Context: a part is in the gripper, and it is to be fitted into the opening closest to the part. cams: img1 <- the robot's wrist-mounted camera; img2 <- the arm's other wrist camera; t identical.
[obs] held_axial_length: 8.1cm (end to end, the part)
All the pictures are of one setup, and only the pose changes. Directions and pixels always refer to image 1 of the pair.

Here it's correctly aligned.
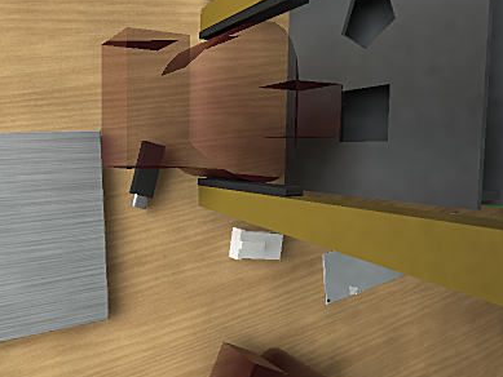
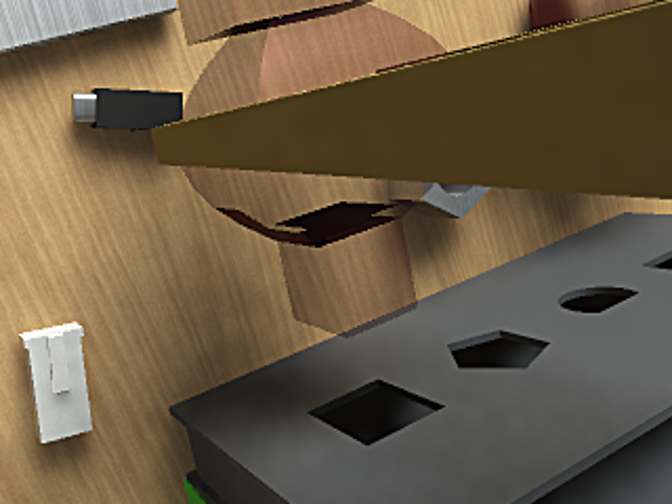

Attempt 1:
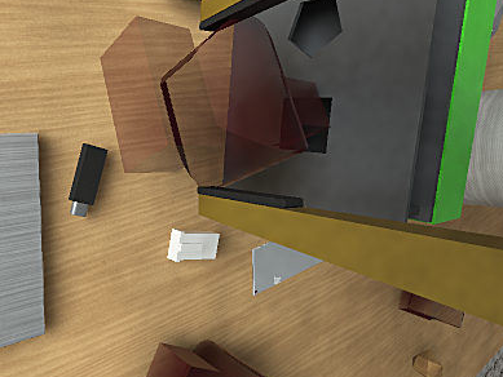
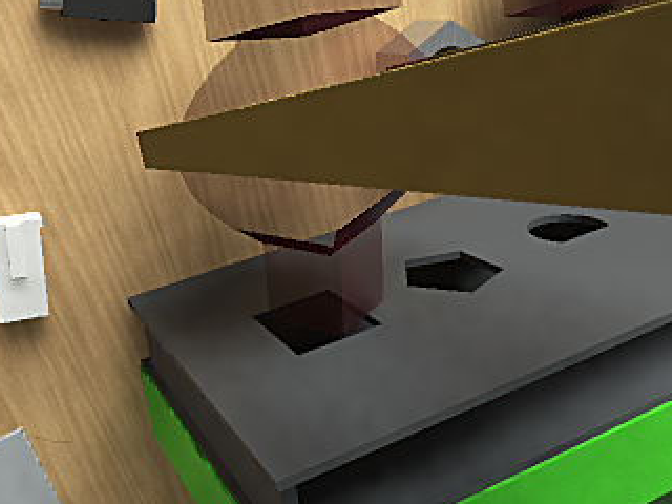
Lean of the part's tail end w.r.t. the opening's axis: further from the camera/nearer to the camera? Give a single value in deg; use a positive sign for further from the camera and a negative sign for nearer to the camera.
-1.0
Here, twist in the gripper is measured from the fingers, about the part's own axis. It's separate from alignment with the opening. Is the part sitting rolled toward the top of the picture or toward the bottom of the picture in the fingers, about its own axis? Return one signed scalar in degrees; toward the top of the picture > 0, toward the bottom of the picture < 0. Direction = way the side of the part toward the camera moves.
22.4
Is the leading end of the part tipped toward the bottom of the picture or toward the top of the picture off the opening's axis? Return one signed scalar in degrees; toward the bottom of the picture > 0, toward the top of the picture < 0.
2.0
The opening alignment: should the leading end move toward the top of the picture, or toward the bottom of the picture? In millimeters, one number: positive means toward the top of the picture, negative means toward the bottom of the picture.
-3.4
